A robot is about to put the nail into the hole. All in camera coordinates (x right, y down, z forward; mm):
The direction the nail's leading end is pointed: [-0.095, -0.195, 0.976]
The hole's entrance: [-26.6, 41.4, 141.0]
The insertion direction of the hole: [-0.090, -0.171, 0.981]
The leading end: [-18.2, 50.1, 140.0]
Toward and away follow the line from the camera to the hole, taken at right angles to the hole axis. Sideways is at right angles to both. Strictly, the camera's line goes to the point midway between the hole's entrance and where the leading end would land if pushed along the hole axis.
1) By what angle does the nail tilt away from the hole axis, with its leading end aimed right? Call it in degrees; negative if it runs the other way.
-0.5

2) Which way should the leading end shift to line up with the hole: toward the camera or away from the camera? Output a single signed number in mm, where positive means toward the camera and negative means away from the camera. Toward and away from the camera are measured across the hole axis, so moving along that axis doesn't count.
7.1

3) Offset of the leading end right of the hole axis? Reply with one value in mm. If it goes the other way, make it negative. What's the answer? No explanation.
9.3

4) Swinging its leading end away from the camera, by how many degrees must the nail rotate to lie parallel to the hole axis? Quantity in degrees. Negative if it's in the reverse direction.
1.3
